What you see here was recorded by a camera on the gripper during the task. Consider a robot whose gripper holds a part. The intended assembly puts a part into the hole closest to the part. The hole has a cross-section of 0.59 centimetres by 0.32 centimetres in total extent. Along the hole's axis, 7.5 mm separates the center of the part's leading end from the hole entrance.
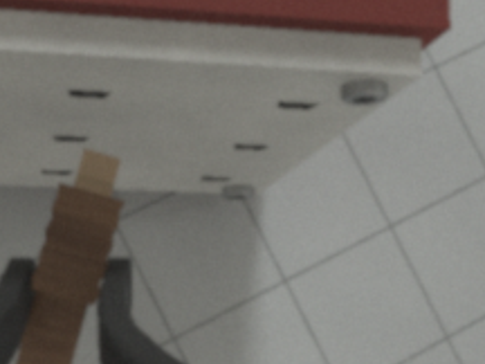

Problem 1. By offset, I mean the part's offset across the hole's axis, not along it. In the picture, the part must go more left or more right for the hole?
More left
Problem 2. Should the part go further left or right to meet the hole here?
left
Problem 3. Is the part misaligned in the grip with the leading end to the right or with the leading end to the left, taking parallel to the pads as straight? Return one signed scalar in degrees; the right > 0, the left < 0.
+16
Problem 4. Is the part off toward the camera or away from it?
away
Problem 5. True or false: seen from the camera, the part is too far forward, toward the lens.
False
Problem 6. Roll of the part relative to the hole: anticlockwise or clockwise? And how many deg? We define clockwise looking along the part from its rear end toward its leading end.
Hard to tell from this view: somewhere between 1° clockwise and 27° anticlockwise. A closer look or another angle would help.
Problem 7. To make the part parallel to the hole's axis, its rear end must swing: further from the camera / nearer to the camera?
Nearer
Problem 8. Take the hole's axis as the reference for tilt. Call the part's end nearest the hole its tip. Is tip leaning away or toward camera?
toward
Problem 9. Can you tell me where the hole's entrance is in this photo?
x=88, y=94
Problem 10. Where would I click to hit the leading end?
x=102, y=154
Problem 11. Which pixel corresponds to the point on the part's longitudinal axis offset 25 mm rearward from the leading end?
x=51, y=334
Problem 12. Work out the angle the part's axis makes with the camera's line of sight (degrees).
86°
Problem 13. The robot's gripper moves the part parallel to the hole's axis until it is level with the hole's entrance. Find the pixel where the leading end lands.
x=102, y=99
